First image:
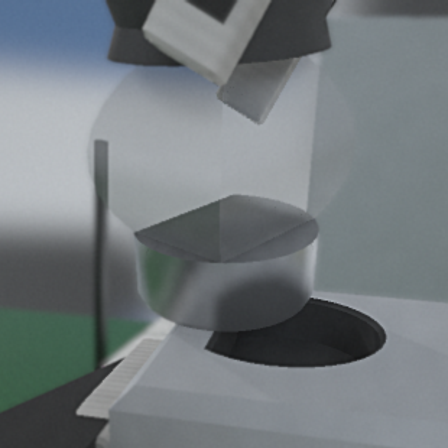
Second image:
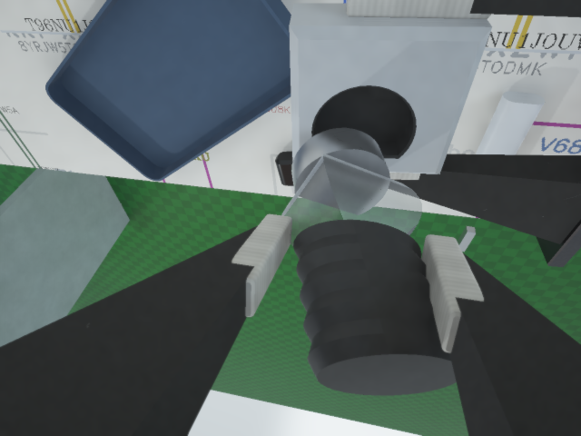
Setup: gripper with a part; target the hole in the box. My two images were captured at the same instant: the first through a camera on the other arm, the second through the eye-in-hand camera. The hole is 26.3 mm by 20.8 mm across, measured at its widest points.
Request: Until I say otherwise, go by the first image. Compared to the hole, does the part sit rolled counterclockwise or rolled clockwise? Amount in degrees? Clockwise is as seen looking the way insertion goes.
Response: 29.1 degrees clockwise

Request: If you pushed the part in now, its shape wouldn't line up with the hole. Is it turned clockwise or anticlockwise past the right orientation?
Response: It's turned clockwise past it.

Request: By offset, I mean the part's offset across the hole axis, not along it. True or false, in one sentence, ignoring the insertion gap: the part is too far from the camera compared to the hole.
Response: True, it is too far from the camera.

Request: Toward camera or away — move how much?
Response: 7.7 mm toward the camera.

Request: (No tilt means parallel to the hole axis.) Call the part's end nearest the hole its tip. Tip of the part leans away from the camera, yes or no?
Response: Yes

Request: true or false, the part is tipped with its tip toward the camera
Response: false

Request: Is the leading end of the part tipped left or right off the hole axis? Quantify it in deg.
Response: 1.0 degrees right

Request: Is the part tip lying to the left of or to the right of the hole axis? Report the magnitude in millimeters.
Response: 8.2 mm left

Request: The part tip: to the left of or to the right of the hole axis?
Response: Left
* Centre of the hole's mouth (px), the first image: (281, 324)
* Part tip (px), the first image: (224, 288)
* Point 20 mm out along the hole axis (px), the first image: (293, 172)
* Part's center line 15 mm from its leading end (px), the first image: (226, 188)
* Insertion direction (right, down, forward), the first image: [-0.03, 0.92, 0.39]
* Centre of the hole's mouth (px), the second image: (362, 133)
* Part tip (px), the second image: (335, 164)
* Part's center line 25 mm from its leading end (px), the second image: (354, 230)
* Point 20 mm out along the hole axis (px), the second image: (366, 183)
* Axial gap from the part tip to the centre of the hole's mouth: 2.3 mm
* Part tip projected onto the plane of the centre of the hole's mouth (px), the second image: (335, 159)
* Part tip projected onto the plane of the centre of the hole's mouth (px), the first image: (224, 303)
